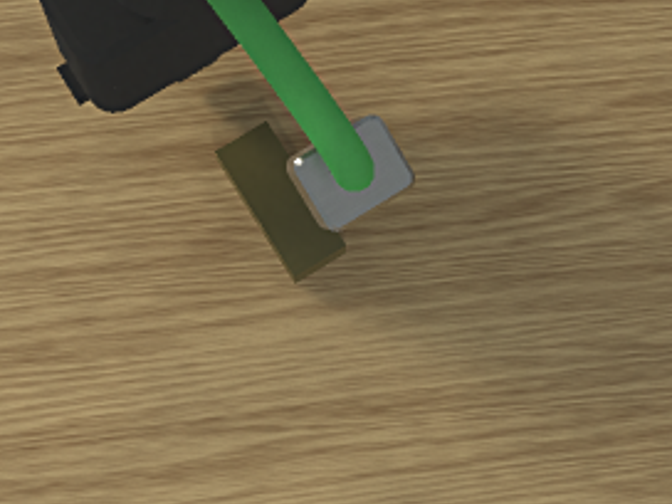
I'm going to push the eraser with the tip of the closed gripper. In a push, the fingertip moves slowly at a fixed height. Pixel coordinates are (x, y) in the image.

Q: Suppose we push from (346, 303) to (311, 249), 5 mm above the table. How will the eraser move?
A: It slides along with almost no turn.

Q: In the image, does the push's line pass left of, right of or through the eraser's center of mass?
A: Through it

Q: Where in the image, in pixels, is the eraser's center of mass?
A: (280, 202)

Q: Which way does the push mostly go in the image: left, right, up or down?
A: up
